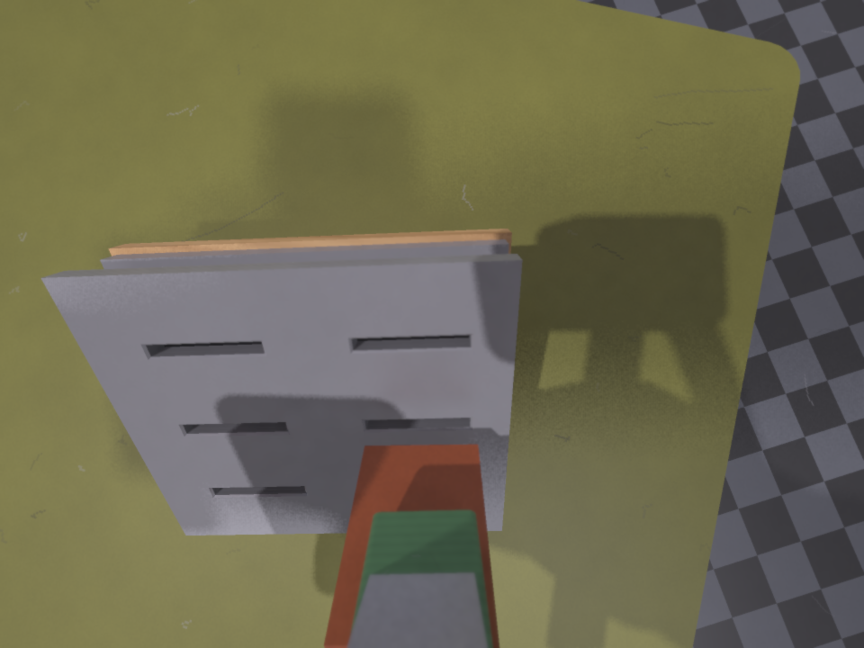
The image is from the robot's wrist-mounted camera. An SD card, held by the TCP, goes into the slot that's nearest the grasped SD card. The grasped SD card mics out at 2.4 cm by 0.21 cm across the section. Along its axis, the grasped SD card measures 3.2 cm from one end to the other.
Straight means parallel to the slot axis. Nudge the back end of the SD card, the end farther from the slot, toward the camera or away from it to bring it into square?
Toward the camera

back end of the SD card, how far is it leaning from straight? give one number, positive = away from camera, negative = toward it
+9°

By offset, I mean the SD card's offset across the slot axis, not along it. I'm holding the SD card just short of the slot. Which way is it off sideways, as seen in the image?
Right.

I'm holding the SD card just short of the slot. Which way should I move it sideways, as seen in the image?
Left.

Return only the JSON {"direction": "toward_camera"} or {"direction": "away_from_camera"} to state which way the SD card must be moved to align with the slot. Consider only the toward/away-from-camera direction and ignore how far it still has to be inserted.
{"direction": "away_from_camera"}

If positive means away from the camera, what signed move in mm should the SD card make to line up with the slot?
+0.9 mm
